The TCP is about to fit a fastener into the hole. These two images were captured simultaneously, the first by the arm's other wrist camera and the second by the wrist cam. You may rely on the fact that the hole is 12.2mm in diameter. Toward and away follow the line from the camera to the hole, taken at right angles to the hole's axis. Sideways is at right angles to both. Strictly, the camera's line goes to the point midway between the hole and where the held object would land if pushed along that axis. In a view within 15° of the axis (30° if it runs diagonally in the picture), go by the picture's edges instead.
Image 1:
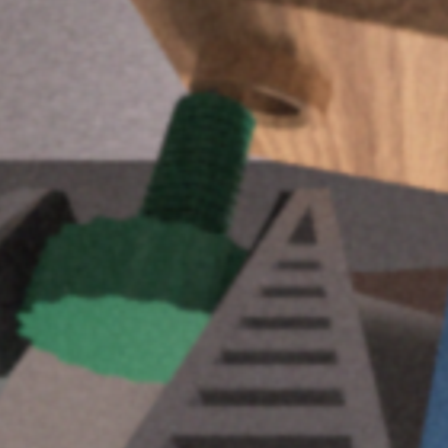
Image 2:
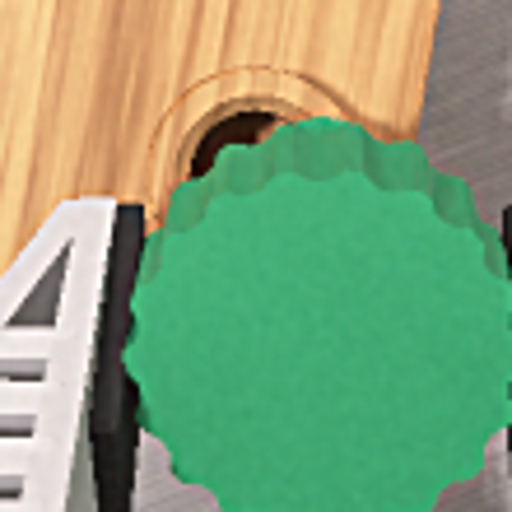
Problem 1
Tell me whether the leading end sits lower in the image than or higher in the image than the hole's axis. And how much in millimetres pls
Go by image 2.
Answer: 0.3 mm higher
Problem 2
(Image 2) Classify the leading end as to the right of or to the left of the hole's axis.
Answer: Right
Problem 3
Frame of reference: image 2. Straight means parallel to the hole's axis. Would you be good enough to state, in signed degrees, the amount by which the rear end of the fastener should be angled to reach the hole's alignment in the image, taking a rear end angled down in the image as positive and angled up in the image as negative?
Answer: -15°
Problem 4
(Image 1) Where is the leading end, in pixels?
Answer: (216,115)
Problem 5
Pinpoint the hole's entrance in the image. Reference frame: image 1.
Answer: (257,109)
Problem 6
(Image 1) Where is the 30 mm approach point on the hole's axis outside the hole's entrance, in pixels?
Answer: (203,306)
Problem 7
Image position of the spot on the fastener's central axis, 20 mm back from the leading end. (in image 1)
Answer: (182,230)
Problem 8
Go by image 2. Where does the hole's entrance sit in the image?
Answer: (256,177)
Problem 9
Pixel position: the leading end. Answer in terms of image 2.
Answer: (324,175)
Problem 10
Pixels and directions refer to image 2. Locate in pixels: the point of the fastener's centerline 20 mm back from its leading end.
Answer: (323,264)
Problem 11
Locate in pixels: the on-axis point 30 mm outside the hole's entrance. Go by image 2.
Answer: (297,215)
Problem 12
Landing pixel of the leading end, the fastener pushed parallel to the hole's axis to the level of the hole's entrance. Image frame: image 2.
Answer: (321,173)
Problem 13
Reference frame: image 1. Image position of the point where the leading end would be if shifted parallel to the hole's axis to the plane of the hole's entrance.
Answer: (219,104)
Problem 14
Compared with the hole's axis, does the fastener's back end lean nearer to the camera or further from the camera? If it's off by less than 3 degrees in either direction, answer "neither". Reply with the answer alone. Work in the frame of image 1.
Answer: Nearer
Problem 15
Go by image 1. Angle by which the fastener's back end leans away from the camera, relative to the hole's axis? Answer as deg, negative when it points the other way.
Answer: -17
